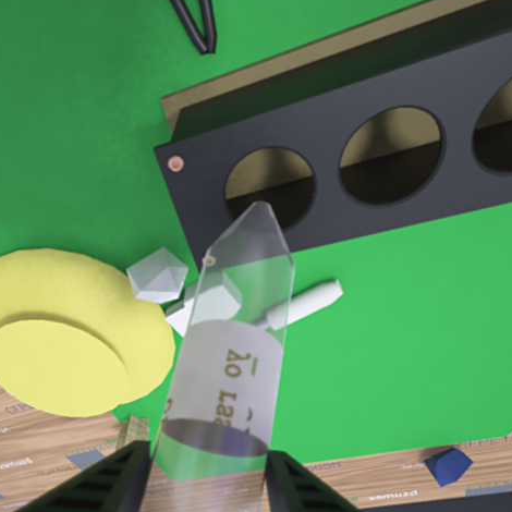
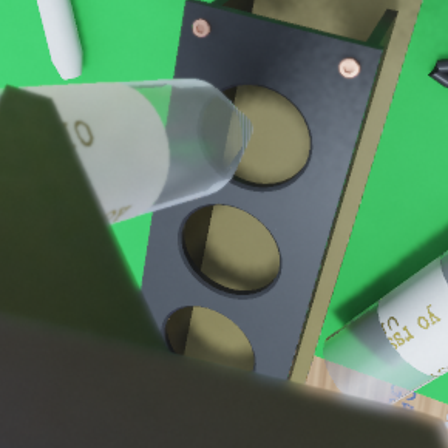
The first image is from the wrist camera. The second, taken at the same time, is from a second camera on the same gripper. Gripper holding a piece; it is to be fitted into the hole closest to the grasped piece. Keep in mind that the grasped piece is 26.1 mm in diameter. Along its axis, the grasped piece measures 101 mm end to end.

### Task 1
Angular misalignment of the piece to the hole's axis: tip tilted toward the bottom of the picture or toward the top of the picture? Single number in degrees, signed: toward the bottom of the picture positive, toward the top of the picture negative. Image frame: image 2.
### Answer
15

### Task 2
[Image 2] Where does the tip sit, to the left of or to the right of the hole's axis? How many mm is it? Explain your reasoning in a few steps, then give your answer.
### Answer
Tip at (241, 128), hole at (252, 138)
Gap along the axis ≈ 2.9 mm
Pushed straight in, it lands at (244, 124)
Its miss has a component of 9.0 px to the left
Scale that way ≈ 4.0 px/mm
Offset = 9.0 / 4.0 = 2.2 mm
So: 2.2 mm left

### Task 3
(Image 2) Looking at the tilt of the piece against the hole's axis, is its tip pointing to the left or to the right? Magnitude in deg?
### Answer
12 deg right

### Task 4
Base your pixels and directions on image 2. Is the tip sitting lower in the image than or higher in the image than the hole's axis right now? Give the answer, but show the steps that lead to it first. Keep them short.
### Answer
Tip at (241, 128), hole at (252, 138)
Gap along the axis ≈ 2.9 mm
Pushed straight in, it lands at (244, 124)
Its miss has a component of 12.6 px toward the top of the picture
Scale that way ≈ 3.64 px/mm
Offset = 12.6 / 3.64 = 3.5 mm
So: higher
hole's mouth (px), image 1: (269, 194)
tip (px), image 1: (260, 209)
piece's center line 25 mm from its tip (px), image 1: (248, 270)
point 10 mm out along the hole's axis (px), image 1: (270, 209)
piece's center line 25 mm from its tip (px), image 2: (185, 138)
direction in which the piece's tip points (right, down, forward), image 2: [0.64, -0.05, 0.76]
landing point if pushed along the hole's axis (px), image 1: (260, 204)
